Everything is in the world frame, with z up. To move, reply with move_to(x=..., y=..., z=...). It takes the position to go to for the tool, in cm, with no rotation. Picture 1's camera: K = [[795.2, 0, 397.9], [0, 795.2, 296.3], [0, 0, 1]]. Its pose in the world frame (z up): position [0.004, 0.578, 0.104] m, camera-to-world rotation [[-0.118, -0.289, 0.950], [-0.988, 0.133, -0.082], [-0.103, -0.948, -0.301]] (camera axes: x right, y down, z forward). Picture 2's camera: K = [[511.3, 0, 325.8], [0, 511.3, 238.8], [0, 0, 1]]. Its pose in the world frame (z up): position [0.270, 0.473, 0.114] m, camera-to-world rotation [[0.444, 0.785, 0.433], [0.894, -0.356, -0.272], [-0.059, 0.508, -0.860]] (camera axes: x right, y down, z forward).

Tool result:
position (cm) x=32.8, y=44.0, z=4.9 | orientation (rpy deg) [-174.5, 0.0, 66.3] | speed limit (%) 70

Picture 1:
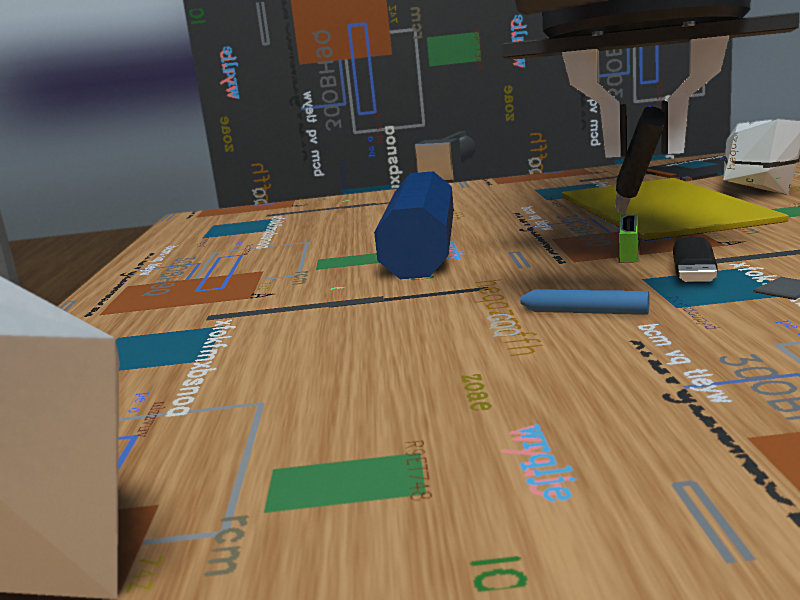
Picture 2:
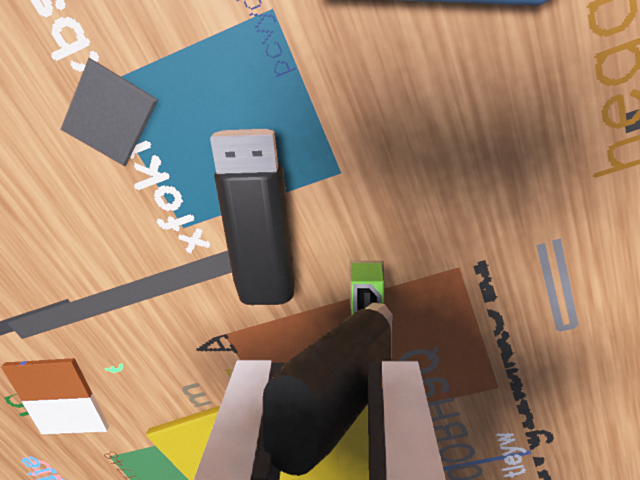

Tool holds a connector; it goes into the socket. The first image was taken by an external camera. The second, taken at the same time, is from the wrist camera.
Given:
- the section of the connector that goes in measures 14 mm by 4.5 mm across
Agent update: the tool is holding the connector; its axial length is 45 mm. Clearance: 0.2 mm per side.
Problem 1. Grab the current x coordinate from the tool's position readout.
32.8
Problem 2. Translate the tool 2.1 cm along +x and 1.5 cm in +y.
move_to(x=34.9, y=45.5, z=4.9)
